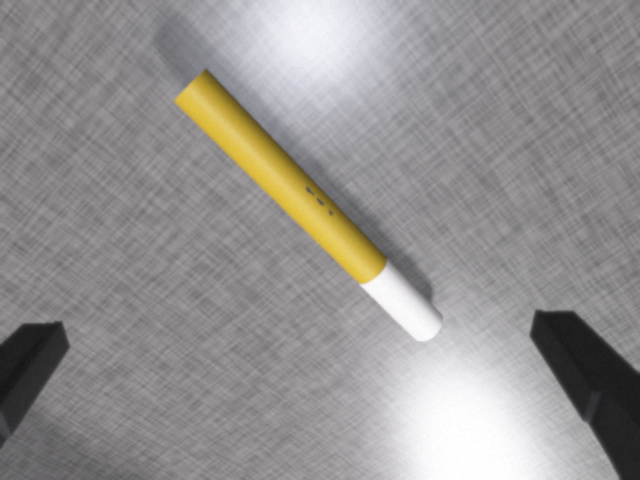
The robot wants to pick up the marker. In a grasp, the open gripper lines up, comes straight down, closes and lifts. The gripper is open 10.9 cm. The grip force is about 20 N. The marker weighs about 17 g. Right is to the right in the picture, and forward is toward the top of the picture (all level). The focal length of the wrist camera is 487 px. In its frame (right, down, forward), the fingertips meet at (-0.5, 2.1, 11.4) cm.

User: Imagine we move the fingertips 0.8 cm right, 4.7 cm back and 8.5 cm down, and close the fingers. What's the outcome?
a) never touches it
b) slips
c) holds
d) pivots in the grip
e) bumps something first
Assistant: c

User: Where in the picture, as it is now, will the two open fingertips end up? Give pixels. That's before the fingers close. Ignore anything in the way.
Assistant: (198, 296) and (449, 290)

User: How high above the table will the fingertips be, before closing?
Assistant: 0.6 cm

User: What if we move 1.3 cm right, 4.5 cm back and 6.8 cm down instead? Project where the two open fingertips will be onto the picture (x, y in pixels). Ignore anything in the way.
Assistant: (200, 314) and (471, 307)

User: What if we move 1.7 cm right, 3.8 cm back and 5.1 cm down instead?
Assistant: (201, 326) and (500, 319)

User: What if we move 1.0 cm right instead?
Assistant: (111, 332) and (574, 321)

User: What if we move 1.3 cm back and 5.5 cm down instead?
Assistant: (146, 263) and (459, 256)

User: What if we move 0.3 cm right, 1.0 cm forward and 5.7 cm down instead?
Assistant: (144, 199) and (476, 192)

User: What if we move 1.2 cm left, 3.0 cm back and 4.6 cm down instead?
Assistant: (110, 319) and (425, 312)

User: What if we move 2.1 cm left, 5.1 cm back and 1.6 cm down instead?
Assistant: (59, 434) and (410, 425)
